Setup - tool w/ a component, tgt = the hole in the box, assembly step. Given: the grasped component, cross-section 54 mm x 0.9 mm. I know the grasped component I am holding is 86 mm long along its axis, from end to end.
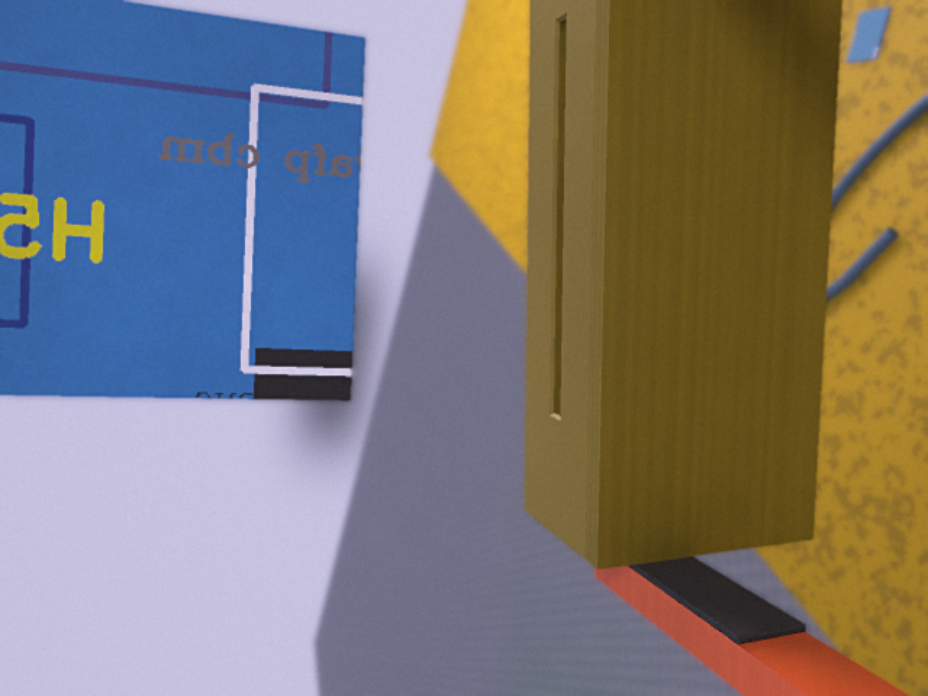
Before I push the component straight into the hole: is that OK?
Not yet. Swing the component's tail end 4° toward the bottom of the picture, pivoting on its tip. Twist it 5° clockwise, as seen from its tail end. Move the component 13.9 mm toward the viewer. Then slide it straight in.
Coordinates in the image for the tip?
[358, 220]
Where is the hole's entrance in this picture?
[557, 223]
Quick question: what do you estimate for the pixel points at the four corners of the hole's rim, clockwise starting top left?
[556, 22], [565, 17], [558, 416], [551, 413]
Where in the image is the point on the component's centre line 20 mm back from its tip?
[217, 208]
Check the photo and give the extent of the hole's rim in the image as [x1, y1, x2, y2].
[551, 17, 565, 416]
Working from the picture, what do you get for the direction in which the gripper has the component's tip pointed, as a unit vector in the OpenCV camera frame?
[0.95, 0.04, 0.30]
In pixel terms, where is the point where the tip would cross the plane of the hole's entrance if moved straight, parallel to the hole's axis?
[521, 222]
